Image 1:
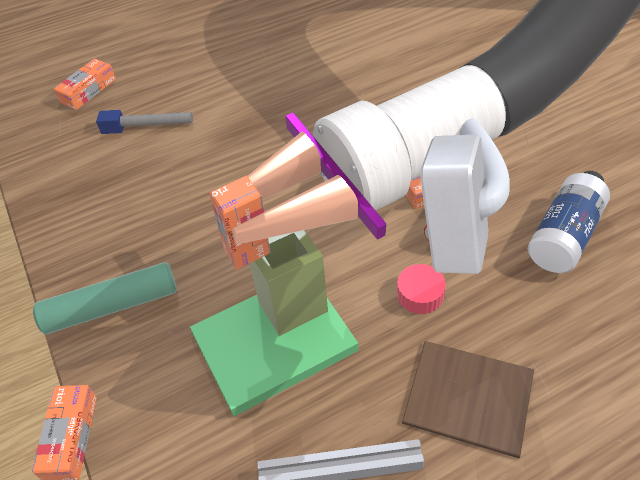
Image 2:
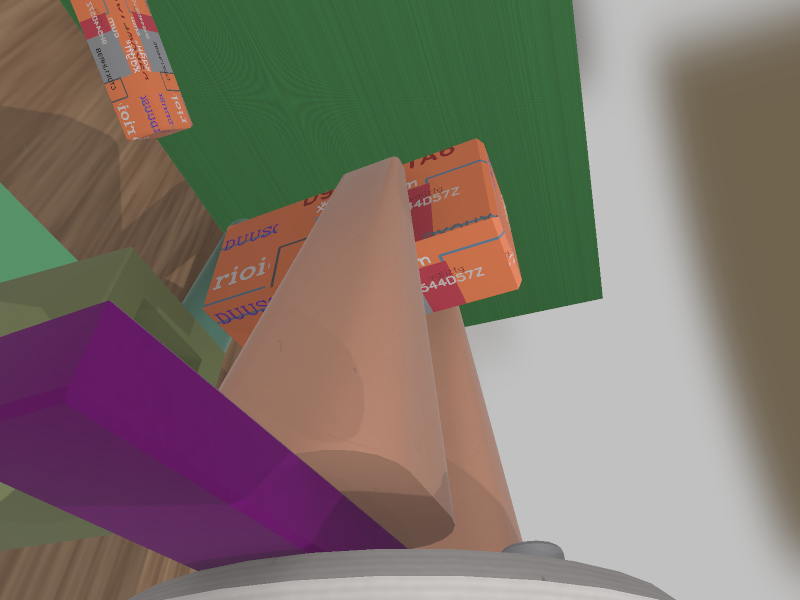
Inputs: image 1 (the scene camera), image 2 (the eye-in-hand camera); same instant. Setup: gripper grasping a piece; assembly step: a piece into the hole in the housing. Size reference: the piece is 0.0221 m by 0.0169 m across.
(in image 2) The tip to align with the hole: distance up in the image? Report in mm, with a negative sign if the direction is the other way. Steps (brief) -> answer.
Tip at [238, 294], hole at [154, 382]
Gap along the axis ≈ 9.5 mm
Pushed straight in, it lands at [196, 304]
Its miss has a component of 66.1 px up in the image
Scale that way ≈ 5.31 px/mm
Offset = 66.1 / 5.31 = 12.4 mm
Answer: -12.4
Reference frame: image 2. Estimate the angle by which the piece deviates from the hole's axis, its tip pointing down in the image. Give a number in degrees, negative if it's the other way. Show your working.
Tip at [238, 294]
50 mm back along its center line: [478, 218]
If it were straight, that would be at [483, 234]
The difference has a component of 16.0 px up in the image
At about 5.62 px/mm, that's 16.0 / 5.62 = 2.8 mm
Its rear end leans asin(2.8 / 50) = 3° that way, so its tip points down in the image
Answer: 3
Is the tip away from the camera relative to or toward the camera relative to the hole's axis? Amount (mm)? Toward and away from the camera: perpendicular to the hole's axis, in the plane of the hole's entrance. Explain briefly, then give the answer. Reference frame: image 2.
Image 2: tip at [238, 294], hole at [154, 382]
Image 1: tip at [247, 252], hole at [283, 250]
Let g be the gap along the axis, d the offset away from image 2's camera, and s the offset downward in image 2
s ≈ -12.4 mm
In image 2 it looks 17.7 mm out along the axis: 0.79 g + 0.61 d + 0.05 s = 17.7
In image 1 it looks -21.1 mm across the axis (right is positive): -0.91 d + 0.41 s = -21.1
Solving: g = 9.6 mm, d = 17.6 mm
Answer: Away, 17.6 mm
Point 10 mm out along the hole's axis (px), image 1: [281, 240]
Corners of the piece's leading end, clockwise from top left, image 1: [226, 250], [256, 235], [268, 253], [237, 268]
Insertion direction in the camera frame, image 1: [0.06, 0.63, 0.77]
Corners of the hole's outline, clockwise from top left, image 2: [143, 297], [202, 359], [165, 471], [89, 413]
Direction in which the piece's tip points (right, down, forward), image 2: [-0.92, 0.27, 0.27]
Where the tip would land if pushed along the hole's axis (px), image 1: [249, 261]
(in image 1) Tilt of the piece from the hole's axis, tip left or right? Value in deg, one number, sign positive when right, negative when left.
-1
